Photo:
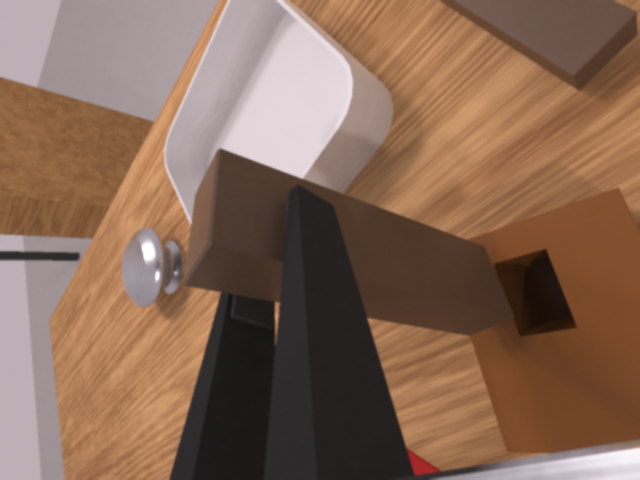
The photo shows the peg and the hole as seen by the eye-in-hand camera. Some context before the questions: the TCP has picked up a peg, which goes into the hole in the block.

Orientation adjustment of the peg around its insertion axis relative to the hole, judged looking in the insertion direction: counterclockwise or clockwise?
clockwise
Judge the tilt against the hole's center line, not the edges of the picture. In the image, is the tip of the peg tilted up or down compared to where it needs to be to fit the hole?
down
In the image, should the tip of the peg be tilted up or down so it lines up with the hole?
up
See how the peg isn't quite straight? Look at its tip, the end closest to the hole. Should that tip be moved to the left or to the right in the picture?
Left
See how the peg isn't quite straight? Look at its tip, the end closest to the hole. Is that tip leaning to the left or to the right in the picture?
Right
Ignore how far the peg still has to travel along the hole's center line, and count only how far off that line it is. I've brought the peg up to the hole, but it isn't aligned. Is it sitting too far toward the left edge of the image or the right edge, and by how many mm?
The left edge, 14.2 mm
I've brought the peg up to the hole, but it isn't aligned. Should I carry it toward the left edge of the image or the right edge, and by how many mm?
The right edge, 14.2 mm
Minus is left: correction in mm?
14.2 mm
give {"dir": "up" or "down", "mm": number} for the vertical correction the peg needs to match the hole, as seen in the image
{"dir": "down", "mm": 0.8}
